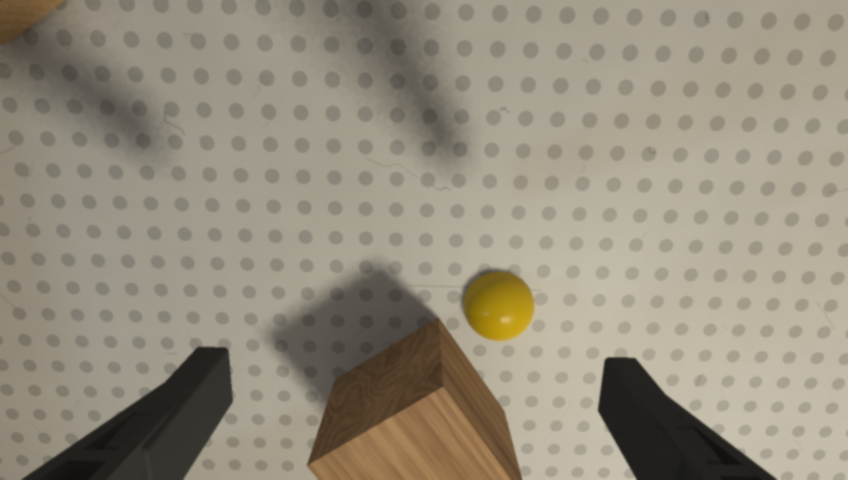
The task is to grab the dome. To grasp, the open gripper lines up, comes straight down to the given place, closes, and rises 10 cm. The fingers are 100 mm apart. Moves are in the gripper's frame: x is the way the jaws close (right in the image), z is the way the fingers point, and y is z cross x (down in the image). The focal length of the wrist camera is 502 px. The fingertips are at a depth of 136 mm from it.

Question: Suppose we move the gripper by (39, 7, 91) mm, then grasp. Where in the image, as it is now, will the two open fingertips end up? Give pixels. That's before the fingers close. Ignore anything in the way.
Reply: (394, 286) and (616, 292)

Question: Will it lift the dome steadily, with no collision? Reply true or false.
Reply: false

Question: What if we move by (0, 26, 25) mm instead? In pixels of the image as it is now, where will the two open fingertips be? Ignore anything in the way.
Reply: (265, 406) and (566, 414)

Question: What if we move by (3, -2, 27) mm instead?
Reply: (271, 326) and (582, 334)
